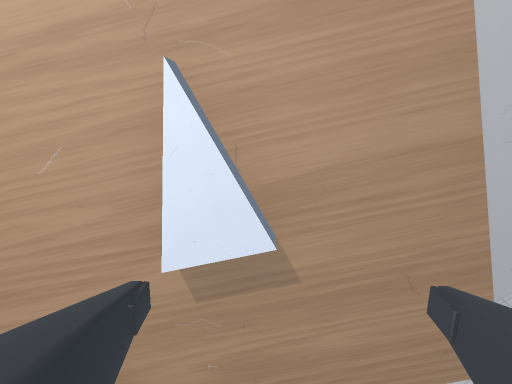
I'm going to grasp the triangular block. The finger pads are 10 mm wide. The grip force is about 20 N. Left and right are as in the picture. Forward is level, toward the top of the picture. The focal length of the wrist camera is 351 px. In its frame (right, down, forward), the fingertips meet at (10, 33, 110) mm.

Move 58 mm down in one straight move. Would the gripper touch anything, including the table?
Yes.

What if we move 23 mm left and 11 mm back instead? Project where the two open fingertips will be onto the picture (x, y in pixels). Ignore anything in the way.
(83, 325) and (352, 330)
